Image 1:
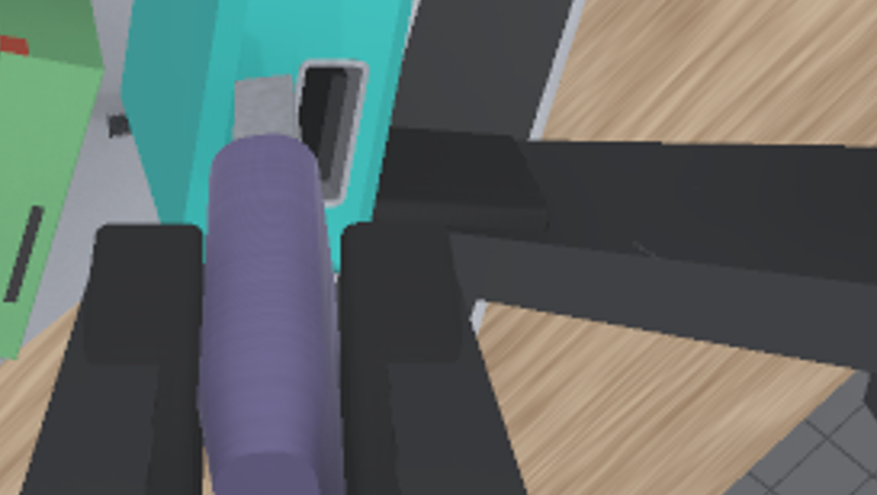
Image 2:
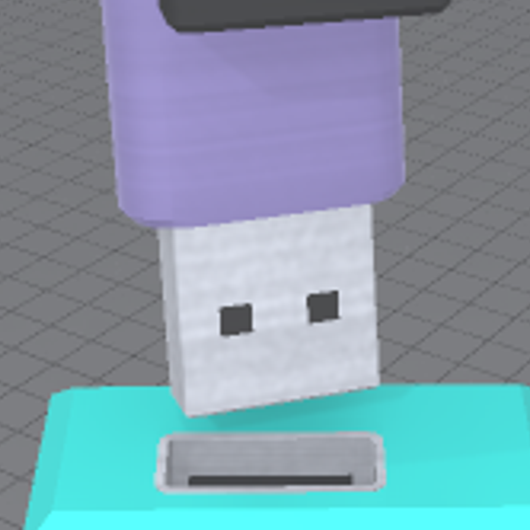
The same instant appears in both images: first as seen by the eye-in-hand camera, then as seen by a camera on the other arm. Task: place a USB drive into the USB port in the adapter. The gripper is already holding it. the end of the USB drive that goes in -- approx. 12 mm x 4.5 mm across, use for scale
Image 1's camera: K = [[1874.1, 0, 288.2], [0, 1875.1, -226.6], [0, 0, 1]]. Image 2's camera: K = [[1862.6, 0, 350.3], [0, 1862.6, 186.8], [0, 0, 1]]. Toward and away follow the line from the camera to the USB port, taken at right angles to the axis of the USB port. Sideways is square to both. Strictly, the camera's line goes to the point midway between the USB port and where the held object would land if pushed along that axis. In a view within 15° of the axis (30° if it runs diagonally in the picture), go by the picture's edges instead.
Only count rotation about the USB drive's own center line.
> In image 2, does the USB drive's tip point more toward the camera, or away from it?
Away
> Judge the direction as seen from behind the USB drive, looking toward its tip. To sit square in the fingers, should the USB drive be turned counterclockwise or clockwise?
Clockwise
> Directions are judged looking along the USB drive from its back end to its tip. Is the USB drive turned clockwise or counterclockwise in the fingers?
Counterclockwise
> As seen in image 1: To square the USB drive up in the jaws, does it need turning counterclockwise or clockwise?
Clockwise
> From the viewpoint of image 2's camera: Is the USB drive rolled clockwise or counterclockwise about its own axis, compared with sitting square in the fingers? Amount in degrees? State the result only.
7 deg counterclockwise
